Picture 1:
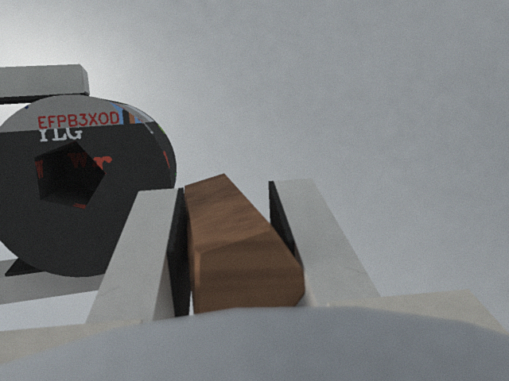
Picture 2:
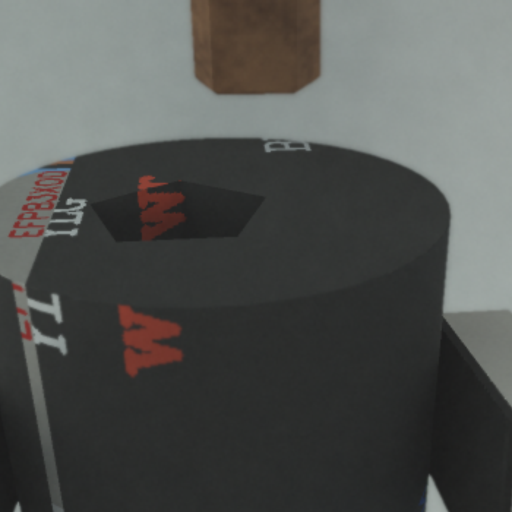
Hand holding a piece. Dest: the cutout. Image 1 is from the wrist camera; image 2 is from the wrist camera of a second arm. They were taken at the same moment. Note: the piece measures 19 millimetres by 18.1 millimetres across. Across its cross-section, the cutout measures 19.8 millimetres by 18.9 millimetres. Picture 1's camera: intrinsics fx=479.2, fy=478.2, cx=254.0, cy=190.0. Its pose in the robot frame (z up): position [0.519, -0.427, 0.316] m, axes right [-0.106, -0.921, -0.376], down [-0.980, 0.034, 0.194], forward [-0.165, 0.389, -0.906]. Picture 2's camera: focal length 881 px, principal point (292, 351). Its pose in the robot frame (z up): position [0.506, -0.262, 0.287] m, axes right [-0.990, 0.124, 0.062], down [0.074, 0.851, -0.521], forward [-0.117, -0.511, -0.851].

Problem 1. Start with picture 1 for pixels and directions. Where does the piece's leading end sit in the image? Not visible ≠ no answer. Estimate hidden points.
(212, 205)
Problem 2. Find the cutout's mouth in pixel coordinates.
(68, 176)
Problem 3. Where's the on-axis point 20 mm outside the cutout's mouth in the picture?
(47, 186)
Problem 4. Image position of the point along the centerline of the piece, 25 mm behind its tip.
(221, 224)
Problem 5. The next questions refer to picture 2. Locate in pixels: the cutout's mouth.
(178, 210)
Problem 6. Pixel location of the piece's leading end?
(257, 84)
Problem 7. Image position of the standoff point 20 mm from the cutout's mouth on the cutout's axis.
(164, 17)
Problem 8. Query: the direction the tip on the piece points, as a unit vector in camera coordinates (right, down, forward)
[0.01, 0.89, 0.46]
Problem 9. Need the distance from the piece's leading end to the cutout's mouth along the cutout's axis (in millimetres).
4
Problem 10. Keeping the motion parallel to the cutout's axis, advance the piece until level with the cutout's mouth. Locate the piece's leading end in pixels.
(257, 114)
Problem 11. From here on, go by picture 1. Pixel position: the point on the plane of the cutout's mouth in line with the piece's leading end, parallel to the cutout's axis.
(212, 202)
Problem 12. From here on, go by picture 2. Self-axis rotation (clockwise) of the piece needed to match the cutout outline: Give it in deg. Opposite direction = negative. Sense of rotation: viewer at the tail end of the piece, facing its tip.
-5
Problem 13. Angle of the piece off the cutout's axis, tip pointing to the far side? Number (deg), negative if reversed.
-2
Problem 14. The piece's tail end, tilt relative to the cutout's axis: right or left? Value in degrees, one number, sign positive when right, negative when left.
0
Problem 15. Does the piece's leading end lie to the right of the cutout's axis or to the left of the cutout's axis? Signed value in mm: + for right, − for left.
11
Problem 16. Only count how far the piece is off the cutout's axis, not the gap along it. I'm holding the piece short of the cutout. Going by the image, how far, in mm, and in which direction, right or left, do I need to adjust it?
11 mm, left
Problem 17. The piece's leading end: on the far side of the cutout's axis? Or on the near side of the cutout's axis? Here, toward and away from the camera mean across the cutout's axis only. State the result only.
Far side
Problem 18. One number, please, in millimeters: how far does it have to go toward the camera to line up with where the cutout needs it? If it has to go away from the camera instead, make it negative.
+40 mm
